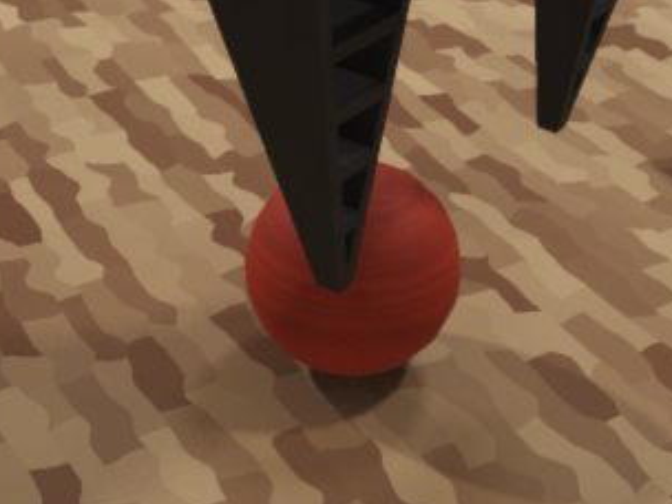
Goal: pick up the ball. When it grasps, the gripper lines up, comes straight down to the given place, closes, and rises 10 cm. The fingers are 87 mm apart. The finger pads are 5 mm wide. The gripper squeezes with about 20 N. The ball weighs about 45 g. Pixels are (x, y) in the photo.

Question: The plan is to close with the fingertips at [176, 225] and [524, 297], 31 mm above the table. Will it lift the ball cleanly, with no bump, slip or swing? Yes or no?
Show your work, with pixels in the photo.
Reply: Way in: clear.
The fingers overlap it by 21 mm from their tips.
Width at the pads: 50 mm
Once gripped, the pads press on it about 15° from head-on.
Weight: about 45 g
Center of mass: [353, 266], 6 mm horizontally from the middle of where it's gripped
The pads can hold that.
Answer: Yes
